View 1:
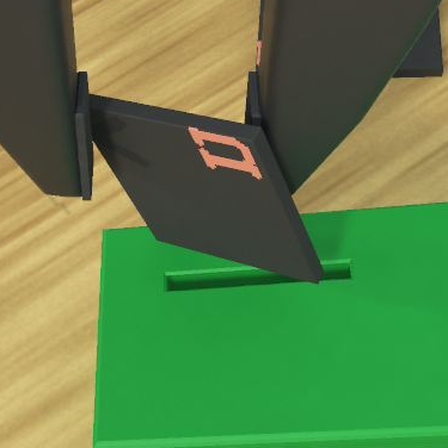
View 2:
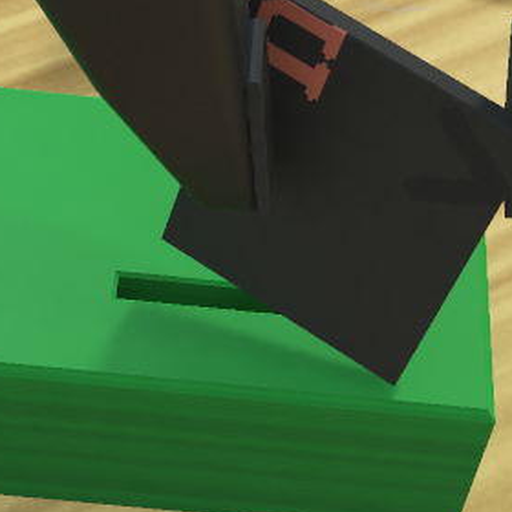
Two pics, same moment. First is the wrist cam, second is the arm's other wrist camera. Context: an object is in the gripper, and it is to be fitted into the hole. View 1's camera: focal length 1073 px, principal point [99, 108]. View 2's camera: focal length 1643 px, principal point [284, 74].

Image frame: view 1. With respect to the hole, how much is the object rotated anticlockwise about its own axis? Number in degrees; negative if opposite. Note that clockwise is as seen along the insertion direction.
-26.5
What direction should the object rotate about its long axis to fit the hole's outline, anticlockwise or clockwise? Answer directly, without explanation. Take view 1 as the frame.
anticlockwise
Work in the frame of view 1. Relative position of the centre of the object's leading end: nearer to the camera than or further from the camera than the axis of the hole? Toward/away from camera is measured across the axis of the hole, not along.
further
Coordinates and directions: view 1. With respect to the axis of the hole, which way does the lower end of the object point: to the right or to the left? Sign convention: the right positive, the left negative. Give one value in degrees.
9.8
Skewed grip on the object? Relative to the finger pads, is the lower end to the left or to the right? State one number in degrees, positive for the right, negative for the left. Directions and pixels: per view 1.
18.4
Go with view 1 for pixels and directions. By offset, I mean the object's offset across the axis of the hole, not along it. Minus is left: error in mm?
-2.1 mm
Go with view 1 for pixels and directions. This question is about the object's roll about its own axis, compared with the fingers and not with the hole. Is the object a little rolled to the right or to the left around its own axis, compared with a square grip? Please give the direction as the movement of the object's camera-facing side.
left
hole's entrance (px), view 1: [256, 275]
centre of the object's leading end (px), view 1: [237, 255]
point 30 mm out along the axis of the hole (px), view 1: [232, 135]
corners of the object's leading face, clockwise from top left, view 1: [163, 228], [324, 271], [318, 285], [157, 241]
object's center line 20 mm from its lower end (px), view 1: [192, 173]
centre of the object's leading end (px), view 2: [281, 305]
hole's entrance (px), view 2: [253, 298]
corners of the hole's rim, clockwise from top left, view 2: [118, 274], [388, 300], [388, 323], [115, 296]
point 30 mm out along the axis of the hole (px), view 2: [291, 67]
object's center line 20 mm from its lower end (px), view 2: [350, 158]
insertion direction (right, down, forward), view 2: [-0.11, 0.68, 0.72]
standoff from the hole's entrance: 2.1 mm
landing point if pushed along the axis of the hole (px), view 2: [278, 319]
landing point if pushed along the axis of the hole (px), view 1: [238, 264]
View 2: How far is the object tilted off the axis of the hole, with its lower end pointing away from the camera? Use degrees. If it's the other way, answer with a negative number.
-2.6
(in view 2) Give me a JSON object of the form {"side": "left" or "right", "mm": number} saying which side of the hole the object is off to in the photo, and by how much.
{"side": "right", "mm": 2.5}
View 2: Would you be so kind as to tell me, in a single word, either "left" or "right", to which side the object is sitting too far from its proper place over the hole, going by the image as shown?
right
